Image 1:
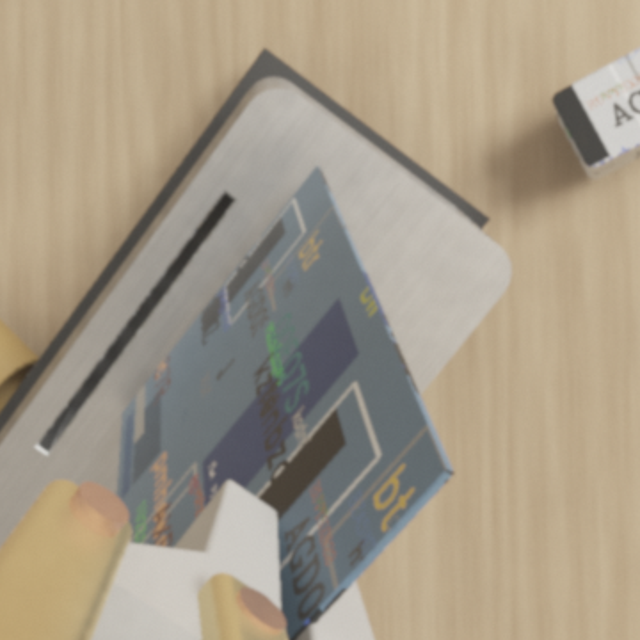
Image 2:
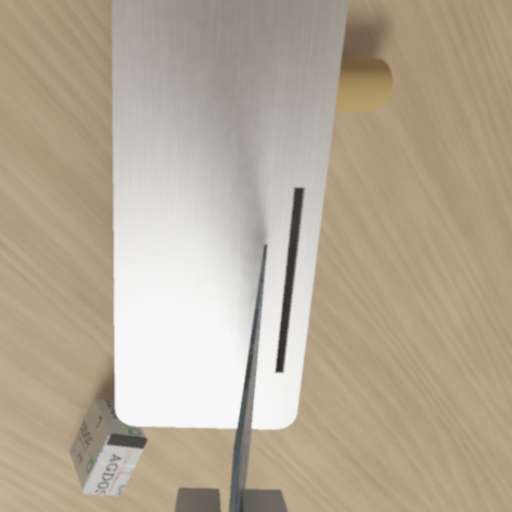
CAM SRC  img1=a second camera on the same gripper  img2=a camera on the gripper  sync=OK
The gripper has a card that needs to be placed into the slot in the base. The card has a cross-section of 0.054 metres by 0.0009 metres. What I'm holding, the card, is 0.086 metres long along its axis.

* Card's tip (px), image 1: (217, 295)
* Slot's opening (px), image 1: (133, 326)
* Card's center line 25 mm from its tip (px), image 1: (225, 366)
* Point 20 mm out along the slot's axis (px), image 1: (119, 361)
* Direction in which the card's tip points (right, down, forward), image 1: [-0.07, -0.40, 0.91]
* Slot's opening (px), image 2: (288, 286)
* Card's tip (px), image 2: (258, 339)
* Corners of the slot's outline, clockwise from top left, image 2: (295, 189), (303, 189), (283, 372), (275, 371)
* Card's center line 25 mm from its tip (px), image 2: (252, 387)
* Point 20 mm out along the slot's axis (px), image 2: (301, 325)
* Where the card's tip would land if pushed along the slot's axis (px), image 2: (256, 330)
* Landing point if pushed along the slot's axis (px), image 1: (218, 288)
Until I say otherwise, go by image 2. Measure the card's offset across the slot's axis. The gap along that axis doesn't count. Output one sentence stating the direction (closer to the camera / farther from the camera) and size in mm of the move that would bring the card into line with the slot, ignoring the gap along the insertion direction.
Move it 11 mm closer to the camera.
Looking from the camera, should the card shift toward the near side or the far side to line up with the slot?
Near side
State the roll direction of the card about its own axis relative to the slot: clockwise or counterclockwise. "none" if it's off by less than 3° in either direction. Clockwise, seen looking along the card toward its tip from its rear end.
none
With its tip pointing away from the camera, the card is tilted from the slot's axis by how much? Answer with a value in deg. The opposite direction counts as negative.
9
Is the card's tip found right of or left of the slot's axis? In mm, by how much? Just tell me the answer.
12 mm left
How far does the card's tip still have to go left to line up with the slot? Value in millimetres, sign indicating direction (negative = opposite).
-12
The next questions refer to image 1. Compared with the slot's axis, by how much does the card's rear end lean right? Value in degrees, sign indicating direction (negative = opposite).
7
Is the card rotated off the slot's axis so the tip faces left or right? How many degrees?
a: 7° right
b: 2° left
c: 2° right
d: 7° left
d
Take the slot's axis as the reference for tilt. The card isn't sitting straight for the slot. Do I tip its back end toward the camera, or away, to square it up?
Toward
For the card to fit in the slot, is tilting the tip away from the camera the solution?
Yes
